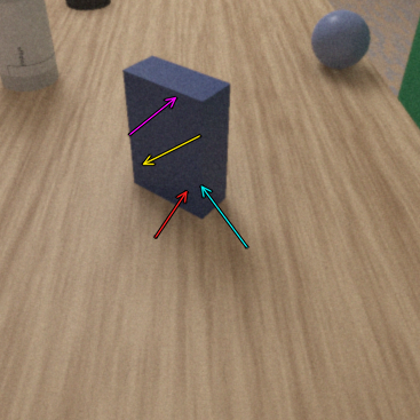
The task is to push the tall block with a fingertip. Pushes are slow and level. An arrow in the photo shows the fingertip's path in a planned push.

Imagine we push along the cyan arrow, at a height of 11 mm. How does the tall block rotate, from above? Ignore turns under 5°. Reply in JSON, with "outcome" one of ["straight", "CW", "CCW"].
{"outcome": "CCW"}
